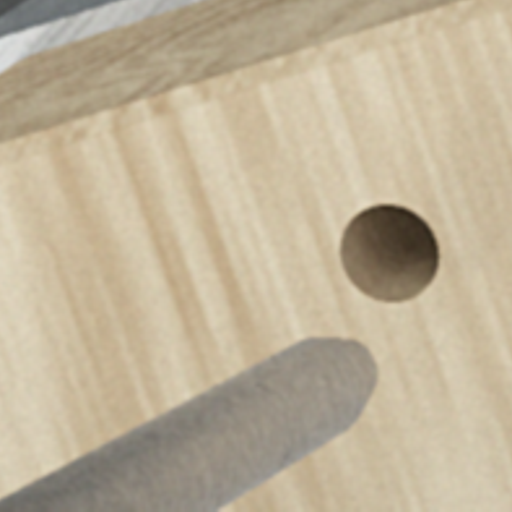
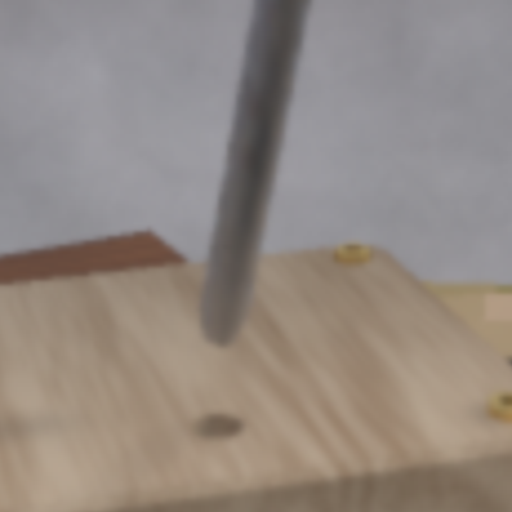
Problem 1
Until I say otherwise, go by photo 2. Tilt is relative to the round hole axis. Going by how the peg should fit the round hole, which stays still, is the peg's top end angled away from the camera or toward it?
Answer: The top end is angled 8 degrees toward the camera.
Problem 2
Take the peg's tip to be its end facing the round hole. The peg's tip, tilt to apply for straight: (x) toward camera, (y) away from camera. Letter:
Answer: x
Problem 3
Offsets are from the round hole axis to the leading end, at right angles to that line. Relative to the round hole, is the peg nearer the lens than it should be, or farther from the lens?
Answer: Farther
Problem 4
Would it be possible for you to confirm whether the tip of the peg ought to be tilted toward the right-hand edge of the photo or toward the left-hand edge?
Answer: It ought to be tilted toward the right-hand edge.
